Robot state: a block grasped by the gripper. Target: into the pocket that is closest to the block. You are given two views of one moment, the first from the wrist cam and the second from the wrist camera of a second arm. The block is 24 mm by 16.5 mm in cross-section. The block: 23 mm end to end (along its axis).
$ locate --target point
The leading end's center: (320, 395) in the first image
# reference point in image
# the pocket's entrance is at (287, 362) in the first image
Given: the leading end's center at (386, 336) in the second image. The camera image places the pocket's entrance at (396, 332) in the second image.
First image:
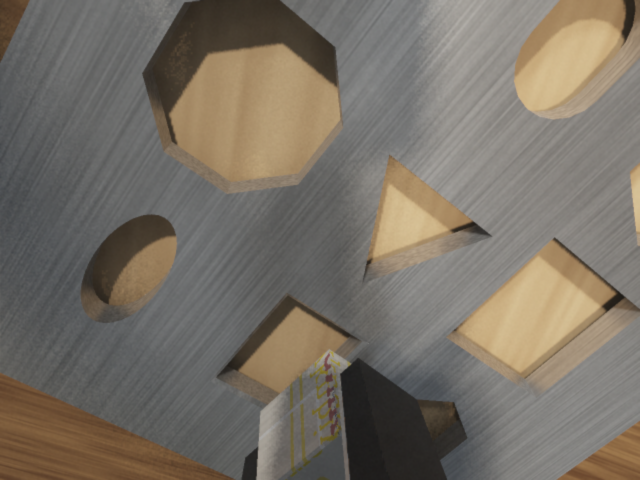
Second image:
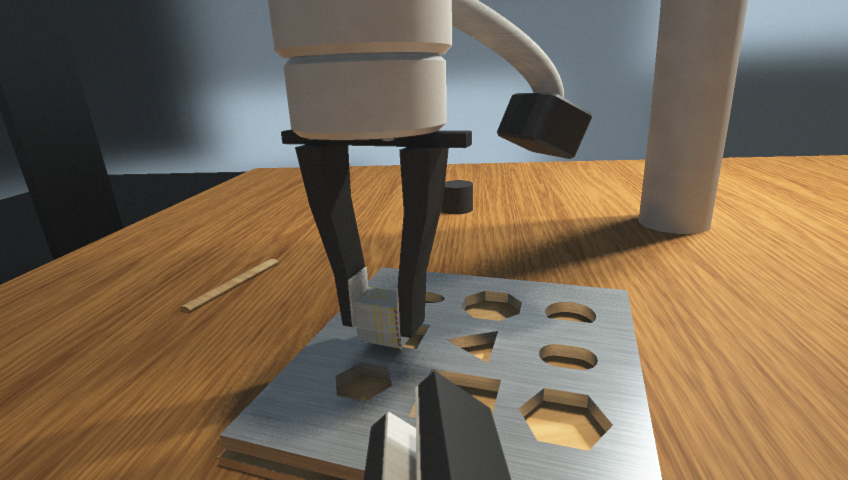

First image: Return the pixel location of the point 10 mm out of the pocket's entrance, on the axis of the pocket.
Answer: (287, 393)
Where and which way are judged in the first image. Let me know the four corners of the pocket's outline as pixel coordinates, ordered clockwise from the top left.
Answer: (287, 297), (362, 344), (288, 418), (215, 380)
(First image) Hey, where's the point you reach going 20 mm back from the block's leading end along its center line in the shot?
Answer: (327, 472)
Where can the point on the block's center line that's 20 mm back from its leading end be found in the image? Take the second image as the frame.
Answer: (383, 301)
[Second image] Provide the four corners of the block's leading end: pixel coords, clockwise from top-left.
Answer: (373, 324), (413, 331), (401, 348), (359, 341)
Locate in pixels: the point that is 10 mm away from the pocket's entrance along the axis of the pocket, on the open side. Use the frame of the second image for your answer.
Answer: (394, 315)
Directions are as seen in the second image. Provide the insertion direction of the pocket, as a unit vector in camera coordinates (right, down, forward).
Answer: [0.05, 0.94, 0.35]
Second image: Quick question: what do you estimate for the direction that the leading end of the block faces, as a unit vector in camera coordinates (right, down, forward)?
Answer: [0.06, 0.92, 0.37]
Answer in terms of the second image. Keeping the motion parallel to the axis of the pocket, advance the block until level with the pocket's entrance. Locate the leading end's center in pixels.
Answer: (387, 342)
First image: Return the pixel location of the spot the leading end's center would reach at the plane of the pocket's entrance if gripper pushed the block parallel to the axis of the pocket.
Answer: (319, 384)
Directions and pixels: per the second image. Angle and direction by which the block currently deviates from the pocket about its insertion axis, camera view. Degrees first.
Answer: 4° clockwise
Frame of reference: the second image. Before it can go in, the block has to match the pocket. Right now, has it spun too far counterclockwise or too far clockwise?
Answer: clockwise
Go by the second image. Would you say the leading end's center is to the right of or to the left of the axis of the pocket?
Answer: Left
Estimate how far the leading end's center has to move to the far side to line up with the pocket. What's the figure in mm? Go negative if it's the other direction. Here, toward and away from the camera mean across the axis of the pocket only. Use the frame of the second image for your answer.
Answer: 8.9
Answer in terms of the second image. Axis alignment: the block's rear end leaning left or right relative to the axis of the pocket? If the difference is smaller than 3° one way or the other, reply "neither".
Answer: neither
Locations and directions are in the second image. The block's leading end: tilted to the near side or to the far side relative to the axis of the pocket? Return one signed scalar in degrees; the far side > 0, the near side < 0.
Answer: 1
